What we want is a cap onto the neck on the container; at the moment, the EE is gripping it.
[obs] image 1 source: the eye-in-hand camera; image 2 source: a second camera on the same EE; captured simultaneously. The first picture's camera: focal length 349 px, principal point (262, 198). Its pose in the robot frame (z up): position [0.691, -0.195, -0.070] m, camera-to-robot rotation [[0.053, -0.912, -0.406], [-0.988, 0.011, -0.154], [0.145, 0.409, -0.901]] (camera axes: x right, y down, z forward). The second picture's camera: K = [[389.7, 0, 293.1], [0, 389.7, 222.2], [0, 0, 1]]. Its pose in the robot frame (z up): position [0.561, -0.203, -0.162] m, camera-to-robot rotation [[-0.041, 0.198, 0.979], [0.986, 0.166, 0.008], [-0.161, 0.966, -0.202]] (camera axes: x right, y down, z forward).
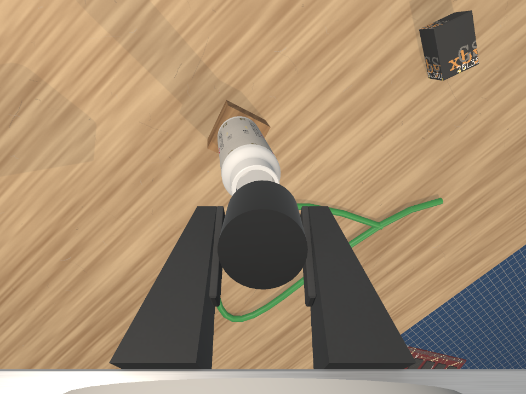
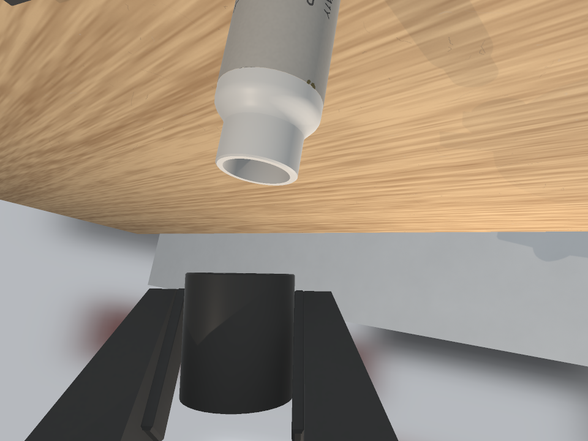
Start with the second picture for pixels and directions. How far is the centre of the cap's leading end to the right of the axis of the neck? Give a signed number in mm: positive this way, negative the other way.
1

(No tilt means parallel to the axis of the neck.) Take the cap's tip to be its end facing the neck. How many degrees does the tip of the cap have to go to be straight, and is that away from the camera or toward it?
3°, away from the camera

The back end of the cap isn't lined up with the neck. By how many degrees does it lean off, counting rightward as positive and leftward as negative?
+9°

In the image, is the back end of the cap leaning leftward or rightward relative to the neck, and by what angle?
Rightward, 9°
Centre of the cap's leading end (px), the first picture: (262, 214)
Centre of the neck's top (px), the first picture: (256, 188)
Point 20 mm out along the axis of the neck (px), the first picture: (264, 212)
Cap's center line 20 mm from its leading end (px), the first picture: (262, 243)
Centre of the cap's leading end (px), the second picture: (241, 273)
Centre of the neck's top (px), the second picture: (256, 172)
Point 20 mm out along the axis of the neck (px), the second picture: (239, 262)
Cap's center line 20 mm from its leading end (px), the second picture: (237, 373)
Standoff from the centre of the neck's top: 22 mm
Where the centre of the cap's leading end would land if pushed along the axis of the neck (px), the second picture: (260, 173)
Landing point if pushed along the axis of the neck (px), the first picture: (254, 187)
